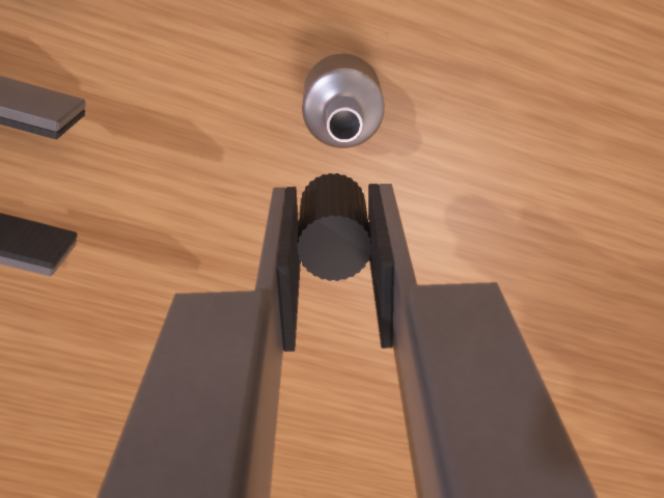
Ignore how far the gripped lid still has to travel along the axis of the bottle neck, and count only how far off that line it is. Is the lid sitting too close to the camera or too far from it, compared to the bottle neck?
Too far
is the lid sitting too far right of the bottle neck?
no
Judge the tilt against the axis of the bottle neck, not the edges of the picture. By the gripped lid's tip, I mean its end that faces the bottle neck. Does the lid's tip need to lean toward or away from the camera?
It needs to lean toward the camera.
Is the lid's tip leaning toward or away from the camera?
It's leaning away from the camera.
